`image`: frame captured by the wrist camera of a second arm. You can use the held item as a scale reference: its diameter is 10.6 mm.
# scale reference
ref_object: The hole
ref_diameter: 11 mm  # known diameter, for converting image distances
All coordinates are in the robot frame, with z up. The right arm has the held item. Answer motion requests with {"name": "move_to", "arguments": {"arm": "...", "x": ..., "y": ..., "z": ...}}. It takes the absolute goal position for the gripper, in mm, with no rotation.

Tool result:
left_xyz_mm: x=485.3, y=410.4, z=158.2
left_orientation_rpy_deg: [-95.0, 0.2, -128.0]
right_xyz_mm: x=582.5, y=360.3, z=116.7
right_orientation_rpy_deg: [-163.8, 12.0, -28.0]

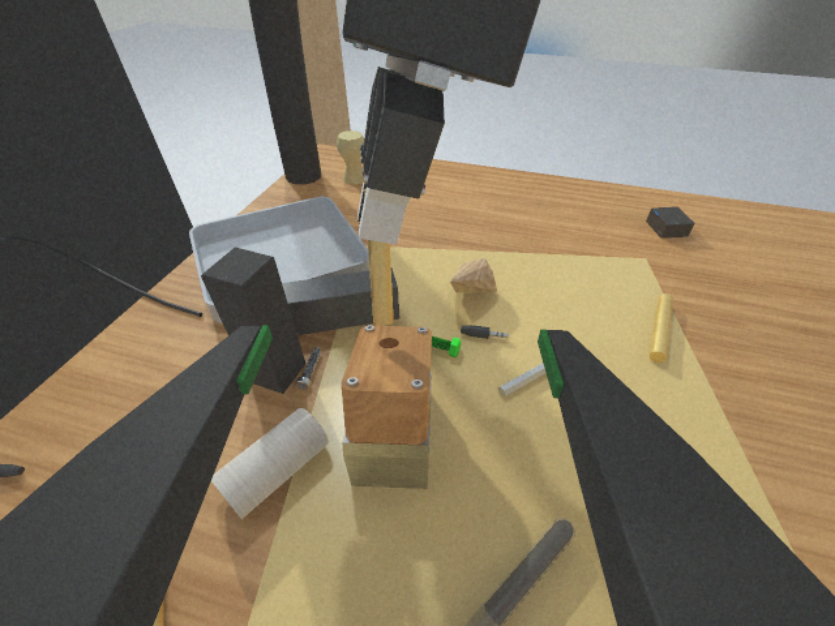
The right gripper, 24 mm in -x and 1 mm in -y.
{"name": "move_to", "arguments": {"arm": "right", "x": 558.5, "y": 359.3, "z": 116.7}}
